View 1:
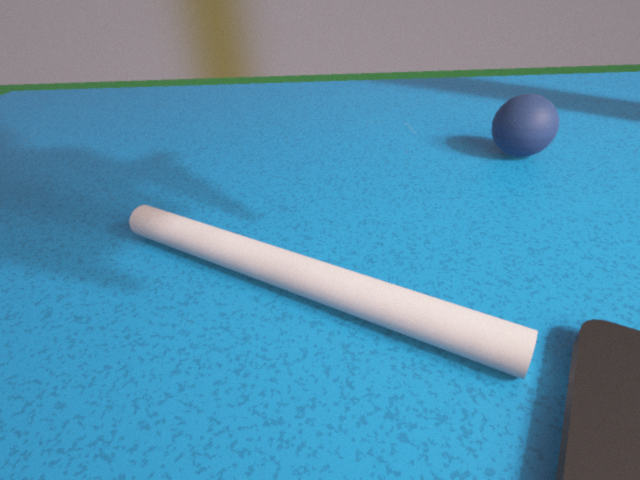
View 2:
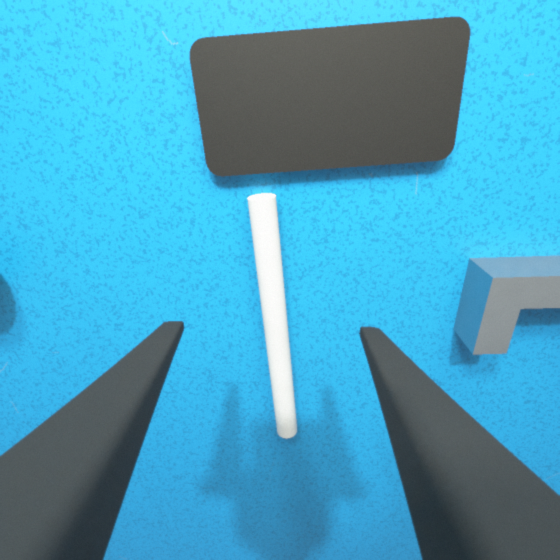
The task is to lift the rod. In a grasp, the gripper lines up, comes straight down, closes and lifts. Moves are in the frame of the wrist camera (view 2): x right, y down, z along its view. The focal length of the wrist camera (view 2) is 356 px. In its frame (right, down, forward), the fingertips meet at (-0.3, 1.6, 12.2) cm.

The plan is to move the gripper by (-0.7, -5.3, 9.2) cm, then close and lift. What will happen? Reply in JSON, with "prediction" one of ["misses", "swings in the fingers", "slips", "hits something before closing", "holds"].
{"prediction": "holds"}

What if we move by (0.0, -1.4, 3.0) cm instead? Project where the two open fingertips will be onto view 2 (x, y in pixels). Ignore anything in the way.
(203, 283) and (343, 288)

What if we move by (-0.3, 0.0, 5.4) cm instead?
(207, 311) and (329, 315)

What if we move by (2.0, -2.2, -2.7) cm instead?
(233, 254) and (459, 261)
